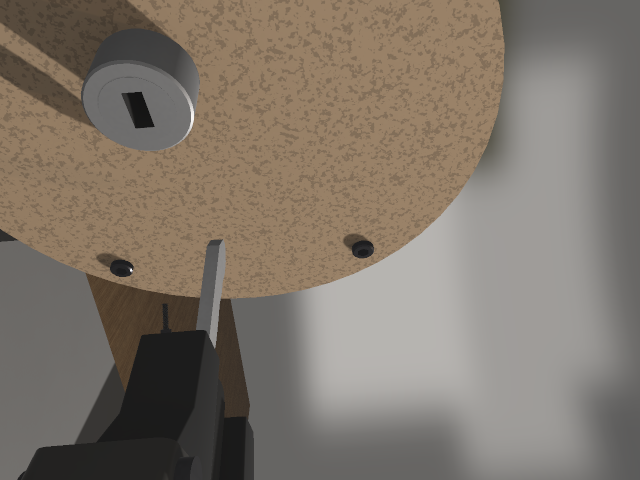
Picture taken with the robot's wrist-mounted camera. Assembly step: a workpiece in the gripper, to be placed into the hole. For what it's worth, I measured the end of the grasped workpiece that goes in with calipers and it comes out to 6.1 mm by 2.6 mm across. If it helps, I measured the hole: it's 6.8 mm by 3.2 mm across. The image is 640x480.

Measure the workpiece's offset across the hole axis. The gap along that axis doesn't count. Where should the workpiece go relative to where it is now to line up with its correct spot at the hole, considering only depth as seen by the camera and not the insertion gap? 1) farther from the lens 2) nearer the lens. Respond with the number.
2

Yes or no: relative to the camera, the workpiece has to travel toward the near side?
Yes

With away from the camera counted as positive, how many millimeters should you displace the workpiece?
-27.3 mm

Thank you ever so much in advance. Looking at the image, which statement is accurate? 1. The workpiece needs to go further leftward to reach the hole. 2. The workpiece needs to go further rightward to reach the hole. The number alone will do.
1

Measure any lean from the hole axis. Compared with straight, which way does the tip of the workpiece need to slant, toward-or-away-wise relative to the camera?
Away from the camera

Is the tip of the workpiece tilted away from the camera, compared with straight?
No

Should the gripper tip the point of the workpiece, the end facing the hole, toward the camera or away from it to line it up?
Away from it
